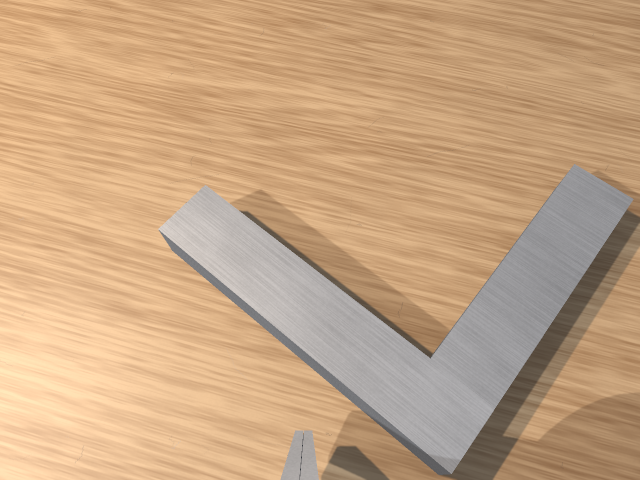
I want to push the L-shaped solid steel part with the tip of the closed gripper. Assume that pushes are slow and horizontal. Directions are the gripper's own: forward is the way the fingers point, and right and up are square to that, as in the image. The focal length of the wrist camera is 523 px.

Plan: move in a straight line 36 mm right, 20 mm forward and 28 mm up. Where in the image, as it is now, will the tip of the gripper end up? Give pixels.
(402, 351)

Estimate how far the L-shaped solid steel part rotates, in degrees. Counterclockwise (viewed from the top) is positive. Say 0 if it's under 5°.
7
